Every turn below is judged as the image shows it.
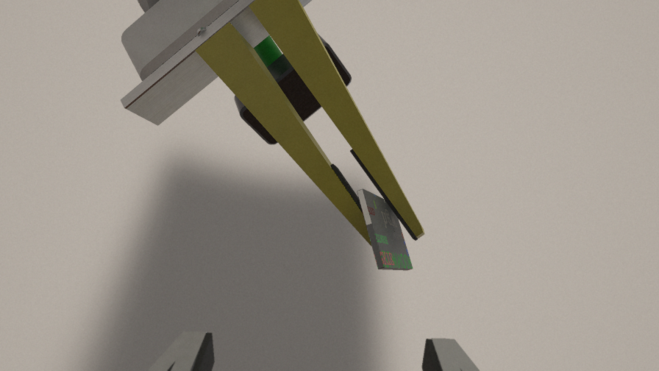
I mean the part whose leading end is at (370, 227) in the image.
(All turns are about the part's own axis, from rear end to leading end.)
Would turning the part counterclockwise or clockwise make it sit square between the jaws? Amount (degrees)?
Counterclockwise, 19°
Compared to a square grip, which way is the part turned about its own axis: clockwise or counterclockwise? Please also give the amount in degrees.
Clockwise, 19°
